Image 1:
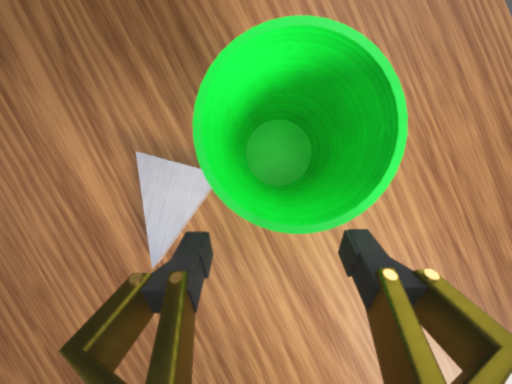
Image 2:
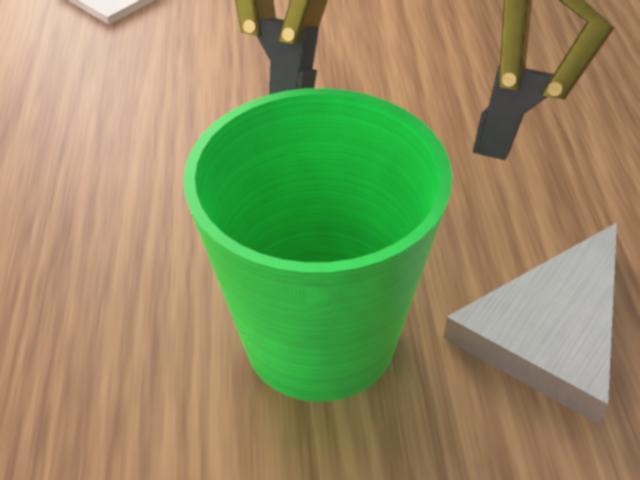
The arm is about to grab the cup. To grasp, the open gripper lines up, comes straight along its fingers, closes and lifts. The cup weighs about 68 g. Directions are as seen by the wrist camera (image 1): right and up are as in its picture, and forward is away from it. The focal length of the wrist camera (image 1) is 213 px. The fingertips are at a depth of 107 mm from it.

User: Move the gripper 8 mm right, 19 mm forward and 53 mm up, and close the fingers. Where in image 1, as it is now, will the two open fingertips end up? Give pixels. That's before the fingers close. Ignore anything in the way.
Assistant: (231, 146) and (341, 144)

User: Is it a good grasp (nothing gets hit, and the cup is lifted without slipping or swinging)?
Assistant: No.

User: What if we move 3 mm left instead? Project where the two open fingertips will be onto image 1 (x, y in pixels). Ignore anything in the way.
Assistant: (205, 243) and (334, 241)

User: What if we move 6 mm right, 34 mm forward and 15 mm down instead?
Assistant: (231, 252) and (329, 251)

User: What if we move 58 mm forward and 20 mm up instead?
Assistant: (227, 199) and (310, 198)

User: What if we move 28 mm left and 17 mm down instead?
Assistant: (155, 276) and (284, 274)

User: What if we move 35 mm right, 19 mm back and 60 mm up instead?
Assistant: (286, 111) and (443, 108)

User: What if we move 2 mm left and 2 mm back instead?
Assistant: (207, 243) and (338, 242)

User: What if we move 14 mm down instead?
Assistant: (211, 271) and (340, 269)

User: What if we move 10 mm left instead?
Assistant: (191, 243) and (320, 241)
